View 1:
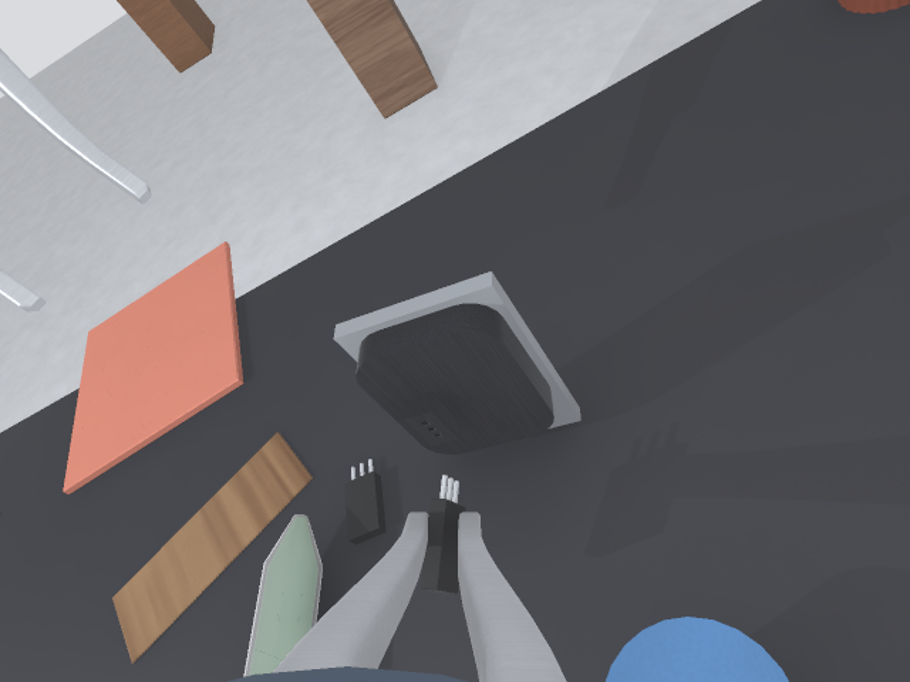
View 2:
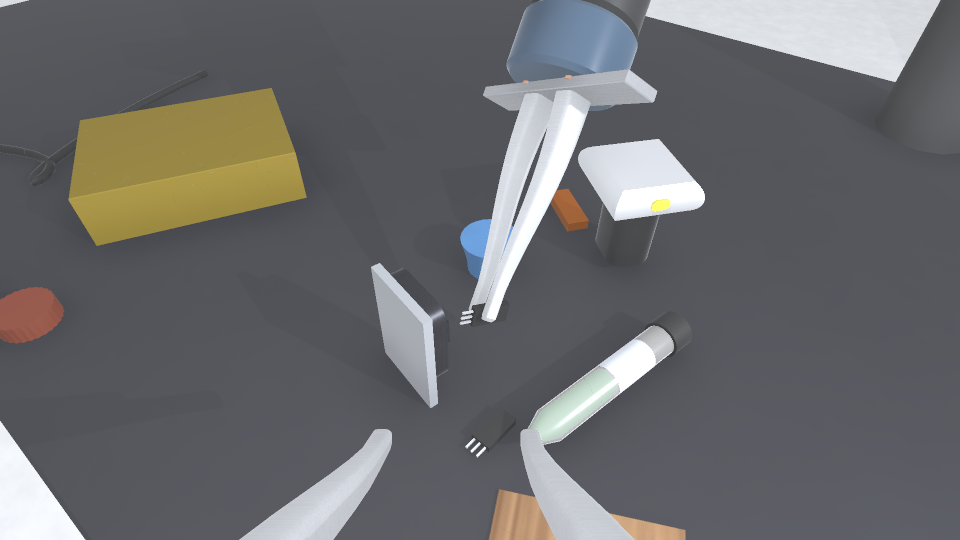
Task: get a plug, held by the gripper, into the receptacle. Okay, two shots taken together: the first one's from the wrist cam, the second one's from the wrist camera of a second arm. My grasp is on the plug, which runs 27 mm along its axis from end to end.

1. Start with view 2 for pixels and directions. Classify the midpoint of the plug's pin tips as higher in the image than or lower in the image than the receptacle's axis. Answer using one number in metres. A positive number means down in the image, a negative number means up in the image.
0.000
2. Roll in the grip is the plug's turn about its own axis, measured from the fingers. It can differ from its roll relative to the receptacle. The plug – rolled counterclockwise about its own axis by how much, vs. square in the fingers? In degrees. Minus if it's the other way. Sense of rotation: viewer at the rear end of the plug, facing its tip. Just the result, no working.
24
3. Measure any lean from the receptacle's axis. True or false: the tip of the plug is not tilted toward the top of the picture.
False
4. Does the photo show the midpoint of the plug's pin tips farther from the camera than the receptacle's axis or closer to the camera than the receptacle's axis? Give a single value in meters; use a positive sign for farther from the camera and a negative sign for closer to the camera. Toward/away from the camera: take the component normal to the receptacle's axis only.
0.006
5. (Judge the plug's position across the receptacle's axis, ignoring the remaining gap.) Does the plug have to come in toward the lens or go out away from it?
in
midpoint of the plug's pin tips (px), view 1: (451, 478)
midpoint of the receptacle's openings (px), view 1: (431, 429)
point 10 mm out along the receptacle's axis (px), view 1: (430, 463)
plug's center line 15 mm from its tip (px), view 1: (444, 538)
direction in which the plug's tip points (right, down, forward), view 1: [0.09, -0.91, 0.41]
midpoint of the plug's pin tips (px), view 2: (461, 318)
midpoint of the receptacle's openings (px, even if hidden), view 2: (444, 326)
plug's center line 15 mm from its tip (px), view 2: (486, 313)
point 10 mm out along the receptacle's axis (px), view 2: (460, 317)
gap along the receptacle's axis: 0.013 m
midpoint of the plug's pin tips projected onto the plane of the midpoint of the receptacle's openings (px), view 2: (441, 329)
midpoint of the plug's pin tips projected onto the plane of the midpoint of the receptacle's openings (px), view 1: (451, 436)
